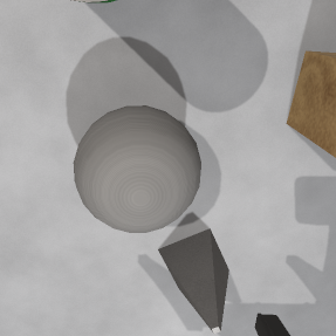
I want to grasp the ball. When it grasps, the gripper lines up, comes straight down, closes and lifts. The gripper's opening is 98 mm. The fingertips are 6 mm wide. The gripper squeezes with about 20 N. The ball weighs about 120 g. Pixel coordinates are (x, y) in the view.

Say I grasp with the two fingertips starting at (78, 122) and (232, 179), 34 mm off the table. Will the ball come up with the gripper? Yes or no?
Yes
